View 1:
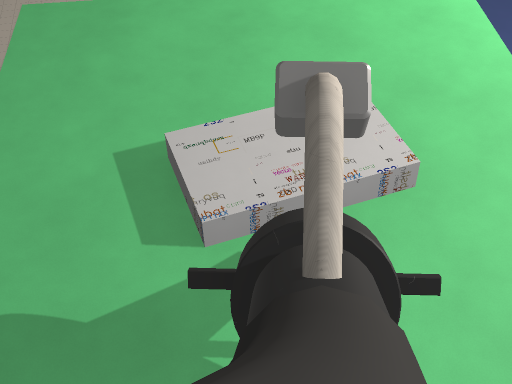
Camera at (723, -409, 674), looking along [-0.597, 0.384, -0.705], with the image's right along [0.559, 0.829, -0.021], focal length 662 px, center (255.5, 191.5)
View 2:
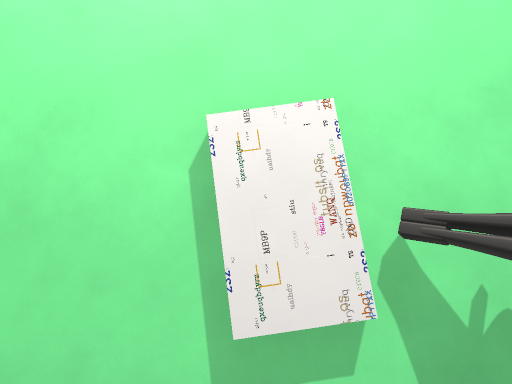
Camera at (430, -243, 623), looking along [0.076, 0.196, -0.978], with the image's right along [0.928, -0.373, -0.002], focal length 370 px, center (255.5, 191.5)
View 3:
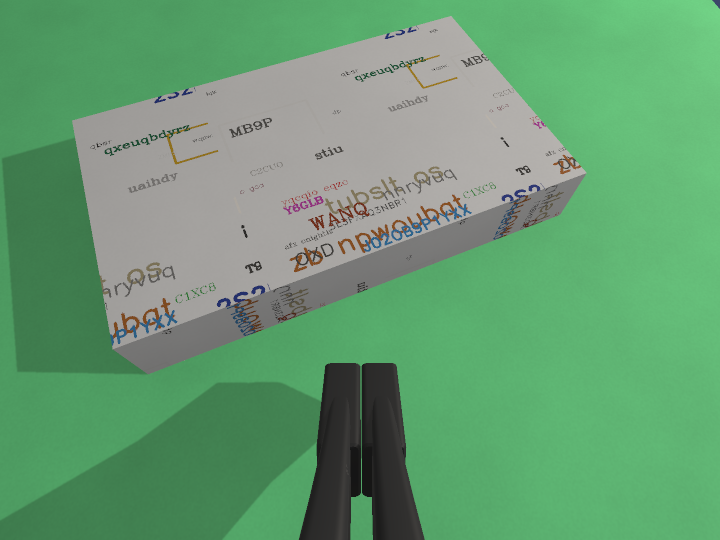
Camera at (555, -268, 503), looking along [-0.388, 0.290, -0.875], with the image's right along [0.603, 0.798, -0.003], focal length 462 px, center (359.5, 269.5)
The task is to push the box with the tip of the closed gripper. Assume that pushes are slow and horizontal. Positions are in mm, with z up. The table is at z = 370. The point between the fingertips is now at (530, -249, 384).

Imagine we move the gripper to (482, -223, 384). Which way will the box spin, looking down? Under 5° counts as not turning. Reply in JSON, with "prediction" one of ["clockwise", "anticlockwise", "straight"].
{"prediction": "straight"}

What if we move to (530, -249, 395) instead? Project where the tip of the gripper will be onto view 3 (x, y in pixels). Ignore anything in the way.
(360, 373)

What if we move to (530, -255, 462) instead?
(315, 225)

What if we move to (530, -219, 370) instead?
(441, 337)

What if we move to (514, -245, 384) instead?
(338, 328)
